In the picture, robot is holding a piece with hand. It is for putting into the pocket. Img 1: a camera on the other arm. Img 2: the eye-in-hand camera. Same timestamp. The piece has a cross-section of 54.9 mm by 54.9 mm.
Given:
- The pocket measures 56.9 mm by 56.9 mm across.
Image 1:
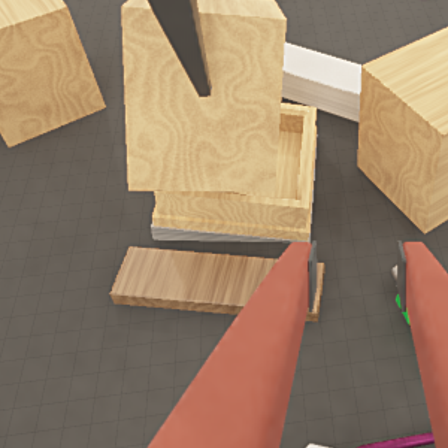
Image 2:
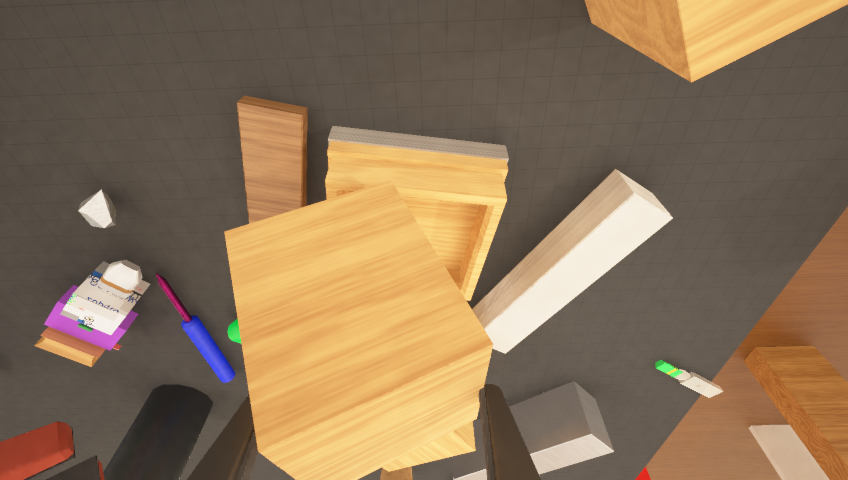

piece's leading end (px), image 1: [205, 164]
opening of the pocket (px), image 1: [243, 145]
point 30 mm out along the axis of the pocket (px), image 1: [244, 99]
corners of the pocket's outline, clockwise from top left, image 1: [194, 100], [304, 113], [297, 197], [170, 183]
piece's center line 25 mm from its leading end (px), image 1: [206, 108]
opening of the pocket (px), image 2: [409, 250]
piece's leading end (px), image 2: [329, 257]
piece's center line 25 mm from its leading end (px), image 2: [349, 308]
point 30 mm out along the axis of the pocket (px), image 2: [406, 308]
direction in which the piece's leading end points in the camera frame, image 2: [-0.41, -0.67, 0.61]
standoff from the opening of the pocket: 18.2 mm
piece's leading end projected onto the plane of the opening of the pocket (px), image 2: [337, 223]
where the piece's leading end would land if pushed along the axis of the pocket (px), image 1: [206, 191]
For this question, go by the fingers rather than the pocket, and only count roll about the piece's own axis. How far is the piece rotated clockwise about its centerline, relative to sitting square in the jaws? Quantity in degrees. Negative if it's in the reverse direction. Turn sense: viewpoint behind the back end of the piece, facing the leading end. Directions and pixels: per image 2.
-1
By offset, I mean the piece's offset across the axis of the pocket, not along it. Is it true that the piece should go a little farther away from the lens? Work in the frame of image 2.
Yes
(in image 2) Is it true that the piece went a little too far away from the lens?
No
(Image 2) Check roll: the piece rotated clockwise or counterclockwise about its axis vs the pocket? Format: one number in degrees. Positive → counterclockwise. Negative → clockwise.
9
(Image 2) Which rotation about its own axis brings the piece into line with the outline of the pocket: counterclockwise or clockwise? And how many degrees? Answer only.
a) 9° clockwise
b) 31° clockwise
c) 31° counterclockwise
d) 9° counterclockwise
a
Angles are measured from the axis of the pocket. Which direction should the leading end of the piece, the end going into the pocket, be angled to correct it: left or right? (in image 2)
right
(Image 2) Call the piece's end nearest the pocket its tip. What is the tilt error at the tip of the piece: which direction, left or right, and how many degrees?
Left, 25°
